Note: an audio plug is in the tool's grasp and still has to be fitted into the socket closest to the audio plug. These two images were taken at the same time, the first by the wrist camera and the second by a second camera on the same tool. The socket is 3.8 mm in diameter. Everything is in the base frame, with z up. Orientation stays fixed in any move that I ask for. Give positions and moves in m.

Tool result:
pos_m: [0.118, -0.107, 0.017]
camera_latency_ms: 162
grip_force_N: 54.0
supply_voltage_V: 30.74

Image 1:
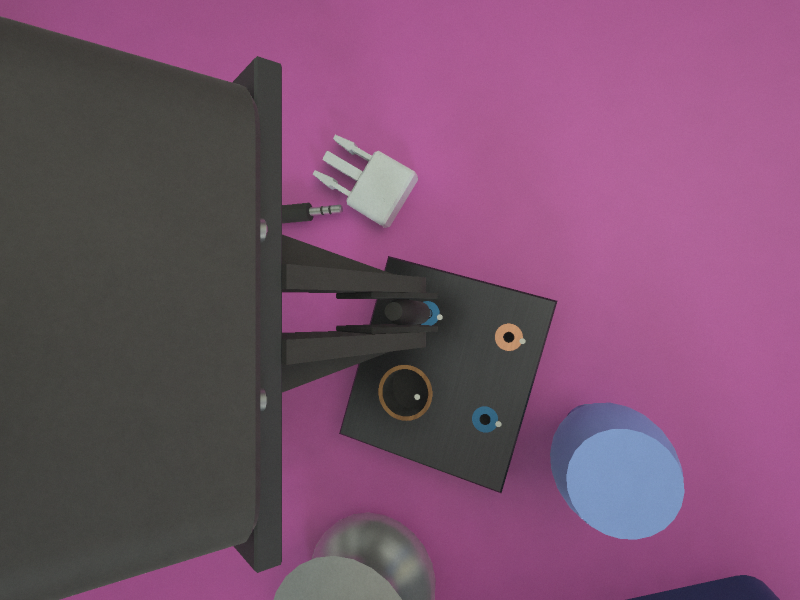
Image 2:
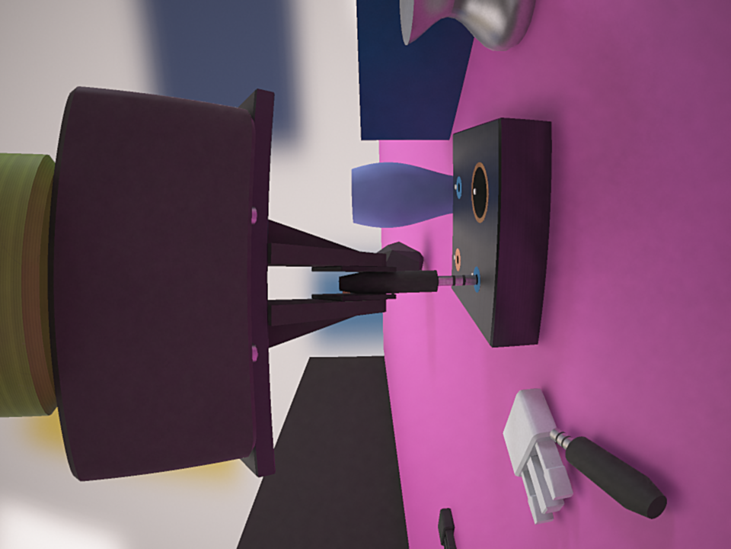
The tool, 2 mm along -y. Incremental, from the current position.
[0.000, -0.002, 0.000]
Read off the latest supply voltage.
30.74 V
